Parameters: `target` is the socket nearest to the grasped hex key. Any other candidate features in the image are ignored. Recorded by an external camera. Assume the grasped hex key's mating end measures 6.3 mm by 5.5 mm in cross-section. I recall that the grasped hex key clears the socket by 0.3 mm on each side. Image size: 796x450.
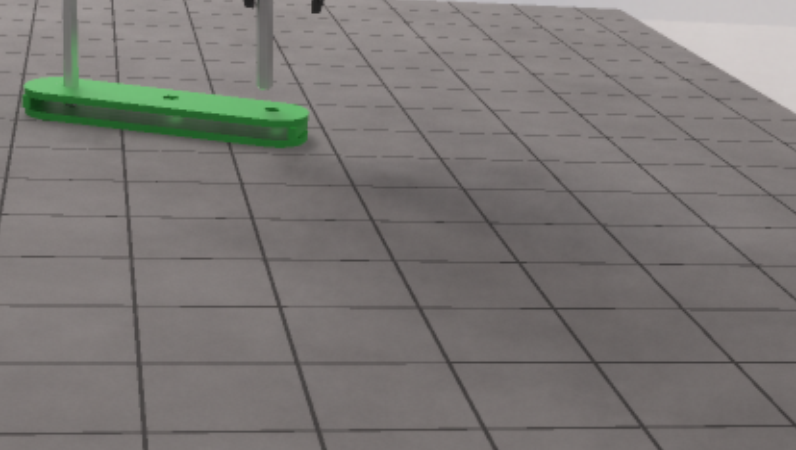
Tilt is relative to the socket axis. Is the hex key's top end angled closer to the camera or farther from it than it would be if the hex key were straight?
It's angled closer to the camera.
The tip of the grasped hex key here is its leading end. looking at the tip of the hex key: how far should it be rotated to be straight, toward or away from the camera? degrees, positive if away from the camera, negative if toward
-9.9°
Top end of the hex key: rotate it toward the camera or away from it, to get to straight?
Away
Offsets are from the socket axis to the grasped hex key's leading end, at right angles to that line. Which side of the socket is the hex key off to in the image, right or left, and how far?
Left, 3 mm
